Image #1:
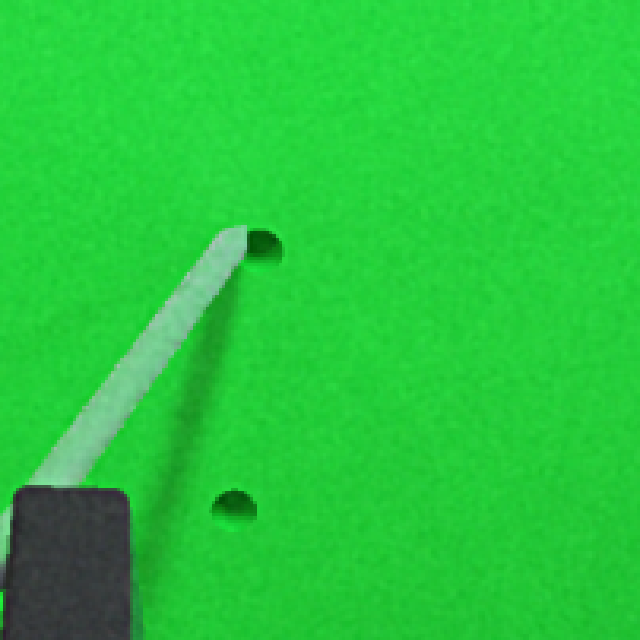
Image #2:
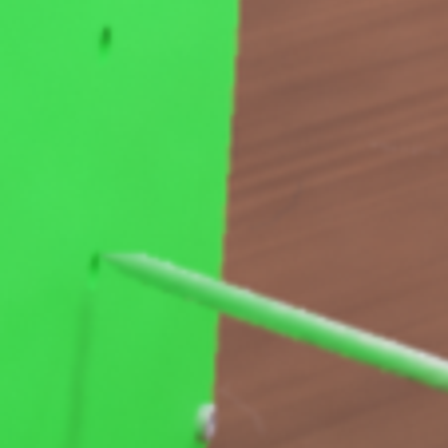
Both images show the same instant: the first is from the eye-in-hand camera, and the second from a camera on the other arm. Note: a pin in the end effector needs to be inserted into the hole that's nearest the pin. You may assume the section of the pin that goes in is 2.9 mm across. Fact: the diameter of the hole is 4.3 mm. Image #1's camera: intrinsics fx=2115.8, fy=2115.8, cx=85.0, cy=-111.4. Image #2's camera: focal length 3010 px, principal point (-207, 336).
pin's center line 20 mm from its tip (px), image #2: (256, 310)
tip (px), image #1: (244, 227)
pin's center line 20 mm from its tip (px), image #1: (180, 313)
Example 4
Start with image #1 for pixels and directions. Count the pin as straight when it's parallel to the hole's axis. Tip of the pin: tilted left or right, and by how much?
Right by 18°
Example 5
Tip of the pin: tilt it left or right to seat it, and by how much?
Left by 18°
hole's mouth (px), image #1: (259, 251)
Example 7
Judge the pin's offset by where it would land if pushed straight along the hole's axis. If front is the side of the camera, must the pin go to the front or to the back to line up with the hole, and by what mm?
To the back, 3.1 mm.
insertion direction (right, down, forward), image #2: [-0.92, -0.17, 0.34]
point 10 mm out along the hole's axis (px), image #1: (268, 296)
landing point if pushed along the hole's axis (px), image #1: (243, 222)
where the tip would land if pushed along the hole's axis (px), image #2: (90, 253)
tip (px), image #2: (101, 255)
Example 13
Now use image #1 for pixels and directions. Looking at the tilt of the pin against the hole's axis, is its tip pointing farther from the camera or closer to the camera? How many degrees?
4° farther
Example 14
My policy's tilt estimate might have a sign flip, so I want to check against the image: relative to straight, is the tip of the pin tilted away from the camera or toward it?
The tip is tilted away from the camera.
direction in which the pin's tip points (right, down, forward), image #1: [0.33, -0.21, 0.92]
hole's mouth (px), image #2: (94, 270)
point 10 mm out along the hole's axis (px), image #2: (182, 284)
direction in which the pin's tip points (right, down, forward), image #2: [-0.75, -0.30, 0.59]
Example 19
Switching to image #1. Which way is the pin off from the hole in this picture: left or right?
left
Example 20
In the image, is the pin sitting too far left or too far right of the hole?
Left
